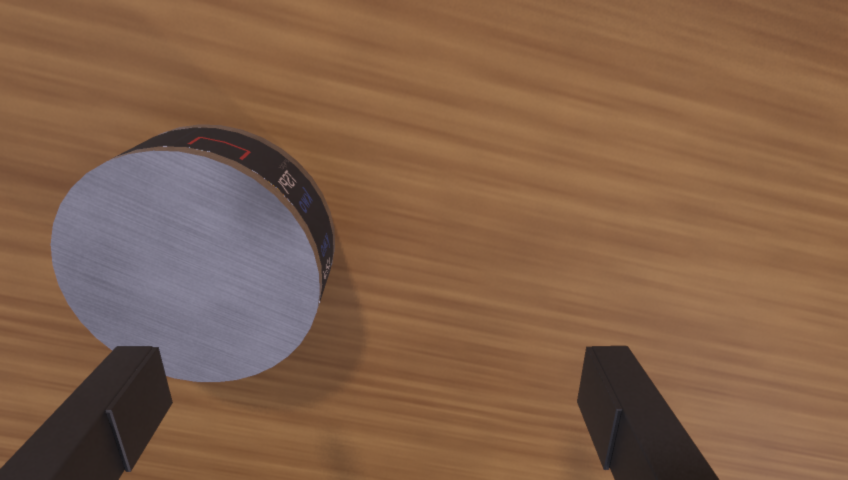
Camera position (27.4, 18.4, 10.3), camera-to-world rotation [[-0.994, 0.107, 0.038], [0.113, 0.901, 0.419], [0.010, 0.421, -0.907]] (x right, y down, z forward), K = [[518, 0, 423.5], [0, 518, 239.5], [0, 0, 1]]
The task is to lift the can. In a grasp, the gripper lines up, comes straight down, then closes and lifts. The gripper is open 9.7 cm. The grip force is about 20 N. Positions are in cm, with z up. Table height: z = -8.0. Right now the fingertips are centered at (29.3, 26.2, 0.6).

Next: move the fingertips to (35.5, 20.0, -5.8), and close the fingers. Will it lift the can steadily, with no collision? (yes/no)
no

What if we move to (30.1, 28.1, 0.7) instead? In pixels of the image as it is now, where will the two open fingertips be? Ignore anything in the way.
(157, 440) and (547, 439)

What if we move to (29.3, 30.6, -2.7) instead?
(254, 415) and (550, 414)
